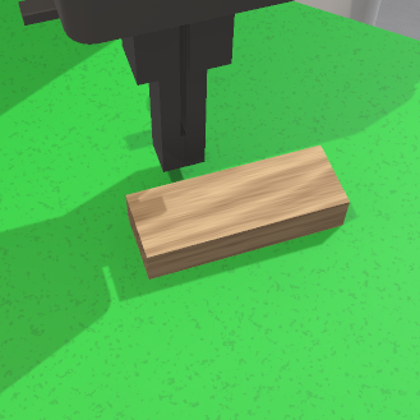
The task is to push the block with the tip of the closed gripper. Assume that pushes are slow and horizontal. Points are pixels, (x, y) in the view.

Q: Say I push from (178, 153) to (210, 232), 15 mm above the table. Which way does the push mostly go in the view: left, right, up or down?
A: down

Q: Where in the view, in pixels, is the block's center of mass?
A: (236, 210)

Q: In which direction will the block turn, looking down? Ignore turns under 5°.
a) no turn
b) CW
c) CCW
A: c
